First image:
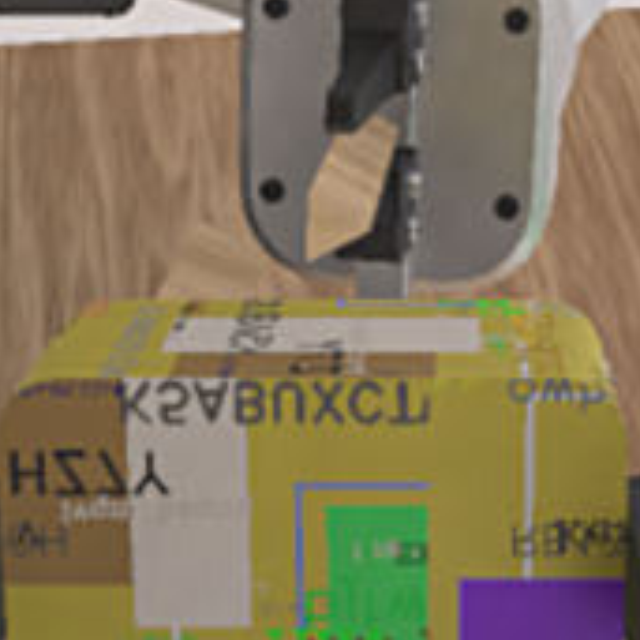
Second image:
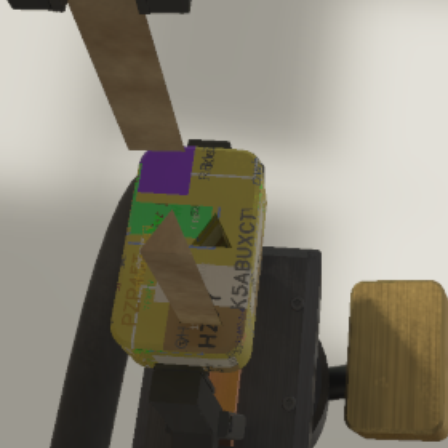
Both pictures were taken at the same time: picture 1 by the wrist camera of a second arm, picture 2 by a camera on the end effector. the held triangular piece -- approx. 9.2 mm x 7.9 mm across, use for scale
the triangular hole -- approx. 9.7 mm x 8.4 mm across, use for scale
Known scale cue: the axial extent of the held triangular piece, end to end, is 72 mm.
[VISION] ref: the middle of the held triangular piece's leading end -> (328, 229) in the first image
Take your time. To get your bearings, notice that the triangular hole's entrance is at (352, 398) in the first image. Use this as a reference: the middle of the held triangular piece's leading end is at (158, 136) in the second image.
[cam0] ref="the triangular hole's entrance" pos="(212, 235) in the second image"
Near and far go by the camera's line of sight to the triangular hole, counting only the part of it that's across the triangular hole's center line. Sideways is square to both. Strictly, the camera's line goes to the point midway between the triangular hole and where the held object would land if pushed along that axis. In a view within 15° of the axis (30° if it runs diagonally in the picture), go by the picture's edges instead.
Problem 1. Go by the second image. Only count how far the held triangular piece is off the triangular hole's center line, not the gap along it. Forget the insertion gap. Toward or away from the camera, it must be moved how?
Away from the camera
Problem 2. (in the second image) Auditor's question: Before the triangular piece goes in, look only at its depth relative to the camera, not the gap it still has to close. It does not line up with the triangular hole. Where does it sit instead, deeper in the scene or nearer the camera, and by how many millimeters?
Nearer the camera, 5.5 mm
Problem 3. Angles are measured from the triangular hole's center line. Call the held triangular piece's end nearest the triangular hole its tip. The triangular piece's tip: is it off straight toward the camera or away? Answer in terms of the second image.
Toward, by 2°.
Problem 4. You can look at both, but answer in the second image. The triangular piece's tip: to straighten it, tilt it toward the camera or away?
Away, by 2°.
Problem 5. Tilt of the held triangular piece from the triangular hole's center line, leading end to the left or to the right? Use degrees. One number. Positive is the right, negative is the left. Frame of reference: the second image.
-1
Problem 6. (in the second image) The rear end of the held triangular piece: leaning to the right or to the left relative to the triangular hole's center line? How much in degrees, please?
Right, 1°
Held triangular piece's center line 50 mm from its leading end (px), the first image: (357, 152)
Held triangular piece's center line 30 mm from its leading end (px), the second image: (124, 34)
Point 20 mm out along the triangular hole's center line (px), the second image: (202, 204)
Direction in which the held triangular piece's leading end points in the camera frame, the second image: [-0.02, 0.49, 0.87]
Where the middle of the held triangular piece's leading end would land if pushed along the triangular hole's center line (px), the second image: (206, 261)
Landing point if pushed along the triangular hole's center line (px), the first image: (282, 404)
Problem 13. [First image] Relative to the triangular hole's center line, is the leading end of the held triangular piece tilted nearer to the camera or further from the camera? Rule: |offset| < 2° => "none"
none
